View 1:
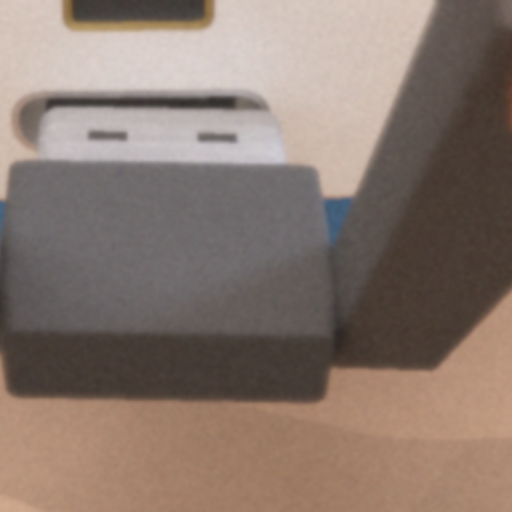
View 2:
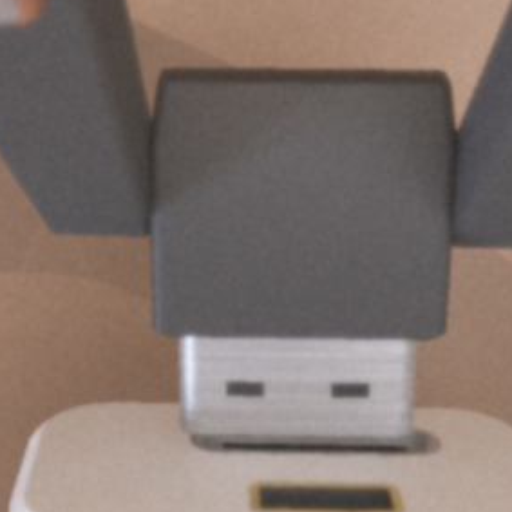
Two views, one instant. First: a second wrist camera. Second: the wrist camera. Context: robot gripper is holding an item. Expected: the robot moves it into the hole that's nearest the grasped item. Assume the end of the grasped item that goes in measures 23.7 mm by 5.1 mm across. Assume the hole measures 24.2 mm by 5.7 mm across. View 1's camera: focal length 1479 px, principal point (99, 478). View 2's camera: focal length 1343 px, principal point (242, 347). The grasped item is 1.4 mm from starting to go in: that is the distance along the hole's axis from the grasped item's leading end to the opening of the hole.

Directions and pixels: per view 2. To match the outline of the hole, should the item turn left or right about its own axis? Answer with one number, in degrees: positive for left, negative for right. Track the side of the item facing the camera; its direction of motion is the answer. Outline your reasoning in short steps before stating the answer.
Across its tip, its midline runs from (181, 424) to (412, 428)
Matched to the hole, that would run from (180, 427) to (411, 425)
So it's rolled about 3° left
Answer: -3

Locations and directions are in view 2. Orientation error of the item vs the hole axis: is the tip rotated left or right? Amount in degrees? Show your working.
Tip at (296, 426)
30 mm back along its center line: (302, 137)
If it were straight, that would be at (309, 134)
The difference has a component of 7.1 px left
At about 10.64 px/mm, that's 7.1 / 10.64 = 0.7 mm
Its back end leans asin(0.7 / 30) = 1° that way, so its tip points right
Answer: right, 1°

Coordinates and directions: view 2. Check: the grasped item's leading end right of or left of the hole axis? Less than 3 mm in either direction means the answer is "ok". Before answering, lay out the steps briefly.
Tip at (296, 426), hole at (315, 440)
Gap along the axis ≈ 1.4 mm
Pushed straight in, it lands at (295, 439)
Its miss has a component of 19.6 px left
Scale that way ≈ 9.77 px/mm
Offset = 19.6 / 9.77 = 2.0 mm
Answer: ok

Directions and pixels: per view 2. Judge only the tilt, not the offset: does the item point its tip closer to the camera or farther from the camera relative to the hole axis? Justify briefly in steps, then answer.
If it were straight, the item would be seen about 67° from end-on
It's seen about 64° from end-on
Its back end leans 67 - 64 = 3° closer to the camera, so its tip points farther from the camera
Answer: farther
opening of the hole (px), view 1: (140, 121)
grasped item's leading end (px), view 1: (160, 130)
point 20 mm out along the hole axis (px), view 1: (136, 247)
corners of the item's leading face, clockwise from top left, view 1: (40, 105), (282, 109), (277, 155), (41, 151)
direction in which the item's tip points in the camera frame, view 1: [0.01, -0.71, 0.71]
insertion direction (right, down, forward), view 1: [0.04, -0.73, 0.68]
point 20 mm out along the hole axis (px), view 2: (325, 252)
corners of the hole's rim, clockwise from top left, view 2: (198, 427), (428, 431), (436, 453), (197, 449)
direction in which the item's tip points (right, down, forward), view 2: [0.00, 0.92, 0.38]
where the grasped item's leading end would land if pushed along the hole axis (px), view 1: (160, 122)

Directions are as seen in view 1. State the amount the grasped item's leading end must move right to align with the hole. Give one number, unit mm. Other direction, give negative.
-2.0

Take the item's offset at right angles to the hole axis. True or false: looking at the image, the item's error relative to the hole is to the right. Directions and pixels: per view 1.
True
